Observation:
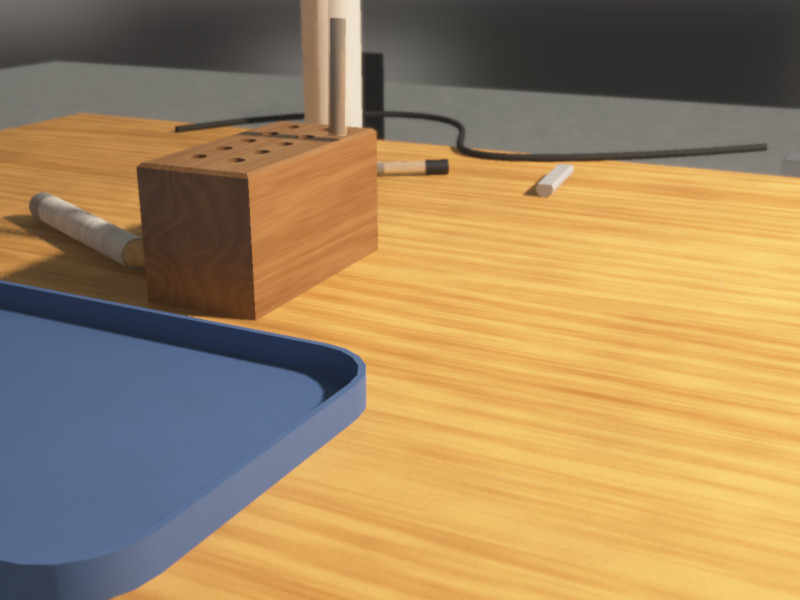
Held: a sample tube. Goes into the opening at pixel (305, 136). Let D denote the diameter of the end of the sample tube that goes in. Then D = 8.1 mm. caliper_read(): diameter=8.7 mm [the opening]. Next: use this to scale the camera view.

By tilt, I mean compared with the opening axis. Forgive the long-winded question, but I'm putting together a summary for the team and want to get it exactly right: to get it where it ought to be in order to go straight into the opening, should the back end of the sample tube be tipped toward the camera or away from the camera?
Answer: Toward

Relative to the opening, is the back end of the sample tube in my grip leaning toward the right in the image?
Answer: Yes

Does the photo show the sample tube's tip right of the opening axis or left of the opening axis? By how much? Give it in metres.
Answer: 0.0142 m right

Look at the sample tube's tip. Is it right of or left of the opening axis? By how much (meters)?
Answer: 0.0142 m right

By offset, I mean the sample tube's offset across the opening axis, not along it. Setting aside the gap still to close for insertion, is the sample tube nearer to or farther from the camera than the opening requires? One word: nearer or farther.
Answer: nearer

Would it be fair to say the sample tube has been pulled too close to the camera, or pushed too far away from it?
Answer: pulled
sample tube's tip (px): (337, 135)
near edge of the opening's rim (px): (304, 138)
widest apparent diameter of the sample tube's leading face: 16 px
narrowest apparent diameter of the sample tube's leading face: 0 px
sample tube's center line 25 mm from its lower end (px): (337, 77)
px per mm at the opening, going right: 2.2
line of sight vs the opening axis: 79°
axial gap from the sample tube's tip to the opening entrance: 0.0020 m
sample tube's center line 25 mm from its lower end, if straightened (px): (335, 78)
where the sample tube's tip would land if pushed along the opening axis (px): (337, 140)
